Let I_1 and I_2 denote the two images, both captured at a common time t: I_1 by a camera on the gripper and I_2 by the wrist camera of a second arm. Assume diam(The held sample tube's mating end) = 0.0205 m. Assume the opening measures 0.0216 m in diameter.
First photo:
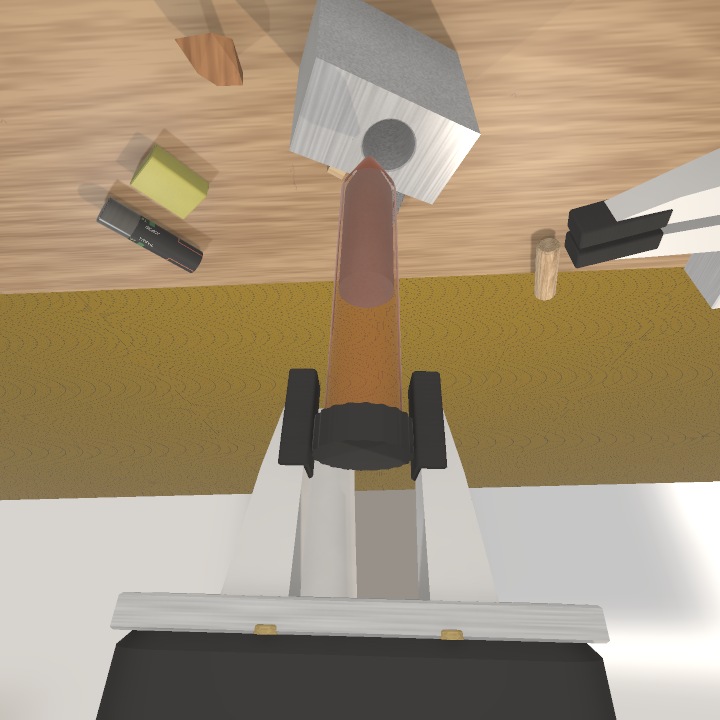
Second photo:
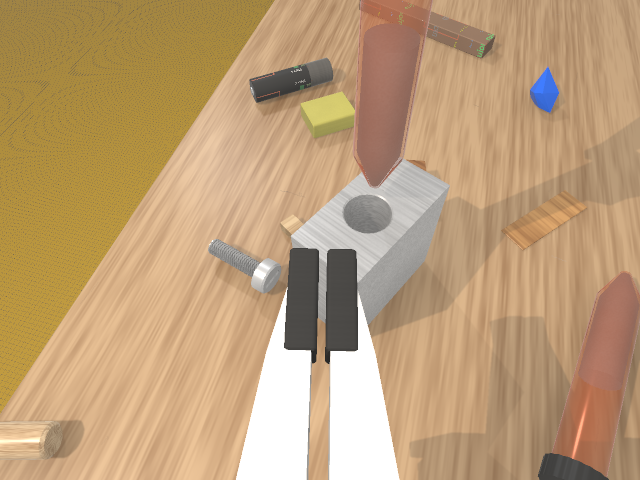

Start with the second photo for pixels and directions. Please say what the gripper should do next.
Swing the held sample tube's back end 2 degrees toward the viewer, pivoting on its tip. Move the held sample tube 0.0016 m to the left and 0.0080 m toward the viewer. Then guide it straight in.
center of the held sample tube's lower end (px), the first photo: (369, 162)
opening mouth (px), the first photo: (388, 146)
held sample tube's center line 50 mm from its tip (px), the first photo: (367, 254)
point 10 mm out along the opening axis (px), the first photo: (389, 162)
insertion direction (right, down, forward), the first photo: [-0.02, -0.86, 0.50]
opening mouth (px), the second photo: (367, 212)
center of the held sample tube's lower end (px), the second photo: (374, 184)
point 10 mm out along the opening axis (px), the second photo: (369, 198)
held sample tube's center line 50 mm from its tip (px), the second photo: (386, 82)
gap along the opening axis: 0.0103 m
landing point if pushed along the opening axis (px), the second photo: (372, 198)
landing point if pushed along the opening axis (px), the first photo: (368, 146)

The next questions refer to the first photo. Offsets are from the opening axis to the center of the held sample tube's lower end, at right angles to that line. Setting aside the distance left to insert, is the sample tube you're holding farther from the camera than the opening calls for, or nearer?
Nearer

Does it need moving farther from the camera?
Yes.
